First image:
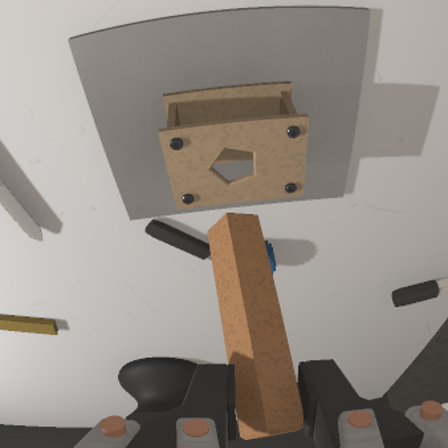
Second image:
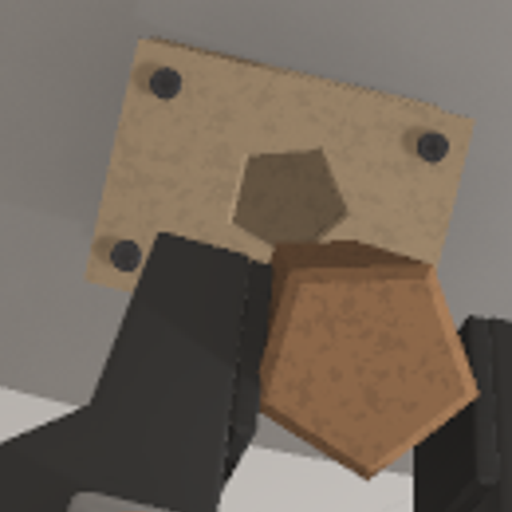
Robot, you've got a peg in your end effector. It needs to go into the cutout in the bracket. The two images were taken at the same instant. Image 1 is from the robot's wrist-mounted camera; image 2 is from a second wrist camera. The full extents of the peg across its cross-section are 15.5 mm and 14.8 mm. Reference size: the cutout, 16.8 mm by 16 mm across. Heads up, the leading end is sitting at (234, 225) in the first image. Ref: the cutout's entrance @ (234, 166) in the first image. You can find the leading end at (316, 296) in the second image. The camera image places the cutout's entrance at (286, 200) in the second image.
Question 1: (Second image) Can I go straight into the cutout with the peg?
Not yet. Tilt the peg's tail end 9.5° toward the bottom of the picture, pivoting on its leading end. Turn it 3.3° counterclockwise, as seen from its tail end. Shift the peg 0.002 m left and 0.006 m toward the top of the picture. Then slide it straight in.
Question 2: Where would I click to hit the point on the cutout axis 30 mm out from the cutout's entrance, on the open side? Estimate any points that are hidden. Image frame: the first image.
(243, 225)
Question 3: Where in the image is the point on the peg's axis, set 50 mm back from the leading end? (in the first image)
(268, 397)
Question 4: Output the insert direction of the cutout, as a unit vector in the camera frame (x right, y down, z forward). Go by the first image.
[-0.08, -0.79, 0.60]
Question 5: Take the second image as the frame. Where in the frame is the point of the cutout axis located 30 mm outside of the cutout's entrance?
(300, 239)
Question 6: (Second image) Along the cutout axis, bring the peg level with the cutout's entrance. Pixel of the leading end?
(297, 240)
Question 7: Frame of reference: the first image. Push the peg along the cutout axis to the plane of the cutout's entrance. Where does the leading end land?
(225, 155)
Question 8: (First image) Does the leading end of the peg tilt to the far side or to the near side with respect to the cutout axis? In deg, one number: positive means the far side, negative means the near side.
-9.0
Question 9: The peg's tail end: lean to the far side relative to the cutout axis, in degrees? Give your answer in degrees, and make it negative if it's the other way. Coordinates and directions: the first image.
+9.0
